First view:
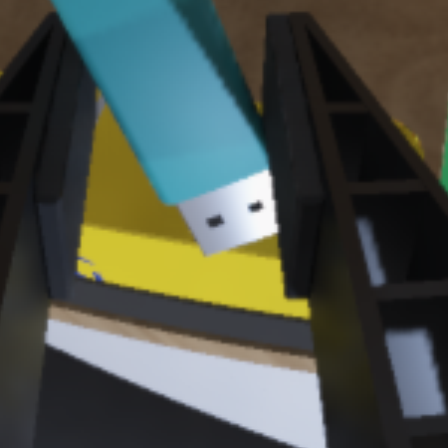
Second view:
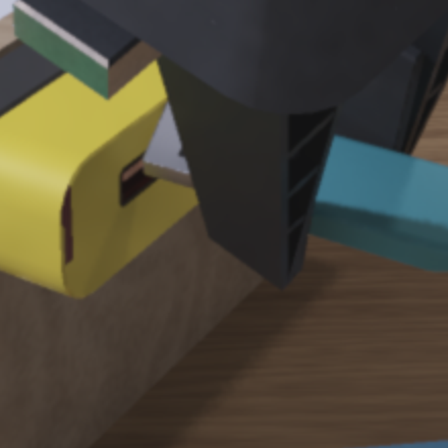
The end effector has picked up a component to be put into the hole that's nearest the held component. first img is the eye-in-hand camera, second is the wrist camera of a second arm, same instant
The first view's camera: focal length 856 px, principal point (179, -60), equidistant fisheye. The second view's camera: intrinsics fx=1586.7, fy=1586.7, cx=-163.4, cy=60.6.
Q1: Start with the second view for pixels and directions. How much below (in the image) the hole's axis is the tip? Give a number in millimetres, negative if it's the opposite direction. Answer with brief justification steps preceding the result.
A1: Tip at (156, 136), hole at (143, 171)
Gap along the axis ≈ 3.7 mm
Pushed straight in, it lands at (135, 130)
Its miss has a component of 37.2 px toward the top of the picture
Scale that way ≈ 6.27 px/mm
Offset = 37.2 / 6.27 = 5.9 mm
So: -5.9
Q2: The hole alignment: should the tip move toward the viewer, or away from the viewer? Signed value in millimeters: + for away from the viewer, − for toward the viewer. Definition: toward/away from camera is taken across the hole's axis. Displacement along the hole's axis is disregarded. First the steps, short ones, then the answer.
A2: The second view: tip at (156, 136), hole at (143, 171)
The first view: tip at (246, 230), hole at (250, 188)
Let g be the gap along the axis, d the offset away from the second view's camera, and s the offset downward in the second view
s ≈ -5.9 mm
In the second view it looks 0.2 mm out along the axis: 0.89 g + 0.46 d + 0.01 s = 0.2
In the first view it looks -1.7 mm across the axis (right is positive): -0.51 d + 0.86 s = -1.7
Solving: g = 3.7 mm, d = -6.6 mm
So: +6.6
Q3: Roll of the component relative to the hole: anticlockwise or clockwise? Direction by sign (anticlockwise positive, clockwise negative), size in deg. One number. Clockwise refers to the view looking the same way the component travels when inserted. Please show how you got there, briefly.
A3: Across its tip, its midline runs from (142, 167) to (169, 105)
Matched to the hole, that would run from (143, 154) to (168, 118)
So it's rolled about 27° anticlockwise
So: +27
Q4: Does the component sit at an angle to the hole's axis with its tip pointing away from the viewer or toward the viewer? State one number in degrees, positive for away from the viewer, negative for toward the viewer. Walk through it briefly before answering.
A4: If it were straight, the component would be seen about 63° from end-on
It's seen about 78° from end-on
Its tail end leans 78 - 63 = 15° away from the viewer, so its tip points toward the viewer
So: -15
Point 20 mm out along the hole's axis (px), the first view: (228, 100)
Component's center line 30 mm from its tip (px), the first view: (160, 53)
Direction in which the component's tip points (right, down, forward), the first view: [0.35, 0.83, 0.44]
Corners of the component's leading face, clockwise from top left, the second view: (168, 97), (169, 113), (143, 174), (142, 159)
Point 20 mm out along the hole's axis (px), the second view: (257, 205)
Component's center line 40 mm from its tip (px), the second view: (418, 212)
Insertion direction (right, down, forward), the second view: [-0.74, -0.22, 0.63]
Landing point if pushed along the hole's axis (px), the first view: (250, 244)
